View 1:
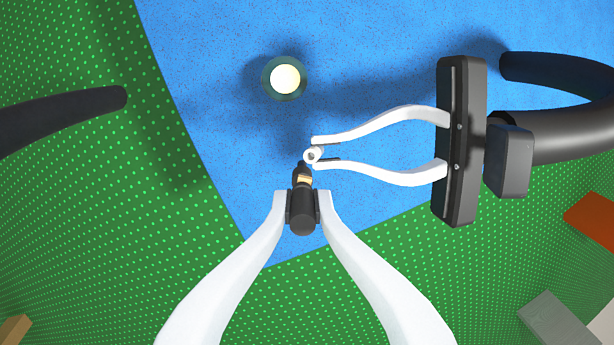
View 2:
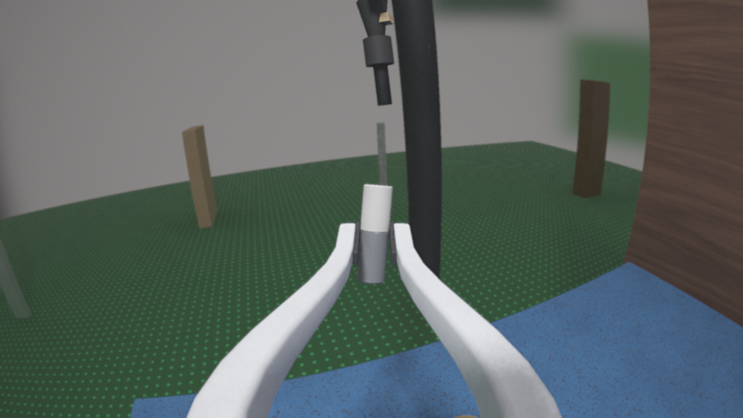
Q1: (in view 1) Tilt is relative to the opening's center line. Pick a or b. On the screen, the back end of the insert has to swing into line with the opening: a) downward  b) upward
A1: b
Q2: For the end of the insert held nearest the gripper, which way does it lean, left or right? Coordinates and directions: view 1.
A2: right
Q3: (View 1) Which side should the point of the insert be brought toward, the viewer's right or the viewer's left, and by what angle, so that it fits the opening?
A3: The viewer's right, 11°
